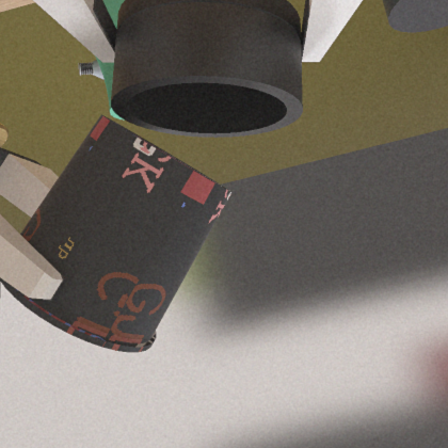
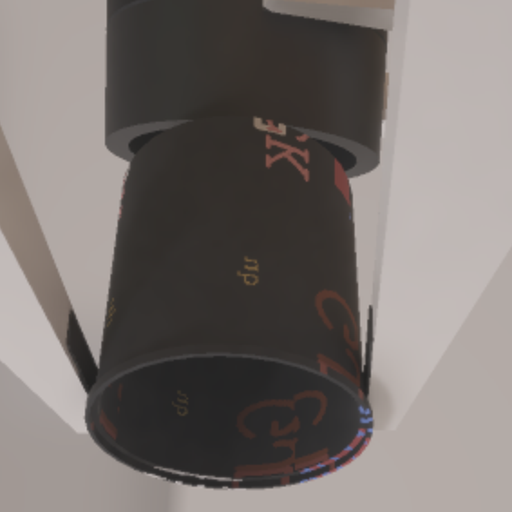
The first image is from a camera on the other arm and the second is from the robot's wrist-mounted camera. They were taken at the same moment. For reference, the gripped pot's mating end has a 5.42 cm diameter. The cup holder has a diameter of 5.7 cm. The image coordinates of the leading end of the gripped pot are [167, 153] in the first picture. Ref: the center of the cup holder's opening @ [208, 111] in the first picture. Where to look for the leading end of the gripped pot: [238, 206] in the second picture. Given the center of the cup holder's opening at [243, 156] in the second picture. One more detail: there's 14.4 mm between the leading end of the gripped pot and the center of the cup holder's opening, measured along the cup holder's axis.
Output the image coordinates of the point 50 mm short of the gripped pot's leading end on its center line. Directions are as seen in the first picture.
[93, 275]
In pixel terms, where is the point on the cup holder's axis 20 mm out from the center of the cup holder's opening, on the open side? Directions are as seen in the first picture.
[206, 165]
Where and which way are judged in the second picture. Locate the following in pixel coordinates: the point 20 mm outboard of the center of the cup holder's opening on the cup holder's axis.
[239, 239]
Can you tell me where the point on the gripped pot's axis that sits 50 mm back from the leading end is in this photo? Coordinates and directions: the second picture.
[231, 392]
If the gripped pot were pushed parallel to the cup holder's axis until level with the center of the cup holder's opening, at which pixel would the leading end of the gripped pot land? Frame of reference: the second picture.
[240, 141]
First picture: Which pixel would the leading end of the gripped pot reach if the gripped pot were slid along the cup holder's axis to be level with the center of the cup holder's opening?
[169, 116]
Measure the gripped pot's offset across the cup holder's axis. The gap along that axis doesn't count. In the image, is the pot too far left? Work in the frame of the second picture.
Yes
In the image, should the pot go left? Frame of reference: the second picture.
No
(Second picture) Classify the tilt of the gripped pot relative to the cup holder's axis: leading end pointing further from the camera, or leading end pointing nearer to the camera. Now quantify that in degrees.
Further, 31.9°
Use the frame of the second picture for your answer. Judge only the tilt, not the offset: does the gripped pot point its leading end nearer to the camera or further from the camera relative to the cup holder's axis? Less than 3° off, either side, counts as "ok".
Further
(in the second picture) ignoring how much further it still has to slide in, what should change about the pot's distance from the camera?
make it farther
